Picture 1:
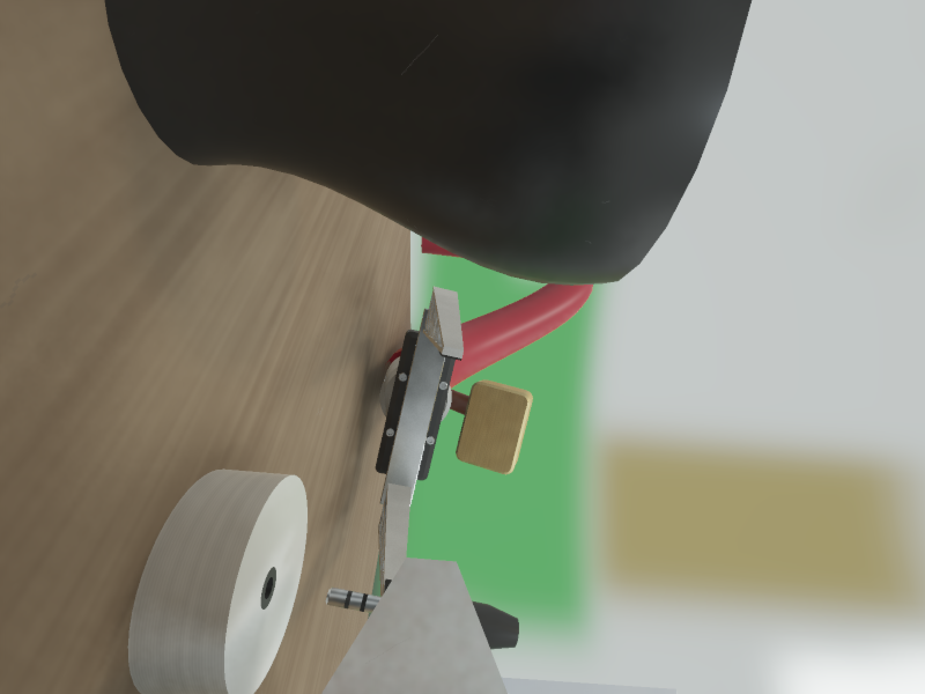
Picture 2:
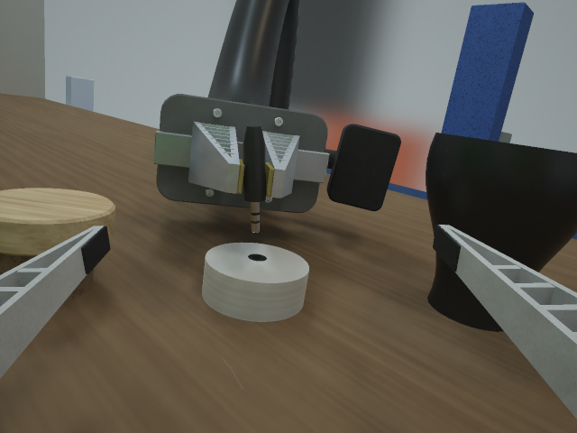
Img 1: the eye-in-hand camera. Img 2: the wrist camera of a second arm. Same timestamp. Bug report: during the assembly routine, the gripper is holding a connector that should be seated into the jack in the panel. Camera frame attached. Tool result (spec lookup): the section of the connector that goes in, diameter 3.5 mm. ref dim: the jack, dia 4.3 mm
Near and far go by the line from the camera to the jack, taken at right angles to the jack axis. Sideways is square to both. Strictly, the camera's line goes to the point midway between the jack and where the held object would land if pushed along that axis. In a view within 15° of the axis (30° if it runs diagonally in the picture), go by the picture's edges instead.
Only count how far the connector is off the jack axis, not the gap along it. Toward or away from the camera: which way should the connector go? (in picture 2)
Away from the camera
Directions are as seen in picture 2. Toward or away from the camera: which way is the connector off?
Toward the camera
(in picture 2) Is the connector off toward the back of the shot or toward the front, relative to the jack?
Toward the front
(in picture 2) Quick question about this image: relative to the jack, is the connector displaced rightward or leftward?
It's displaced leftward.
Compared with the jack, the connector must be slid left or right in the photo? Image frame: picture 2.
Right
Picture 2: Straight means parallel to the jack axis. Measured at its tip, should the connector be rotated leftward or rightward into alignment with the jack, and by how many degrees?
Leftward, 8°
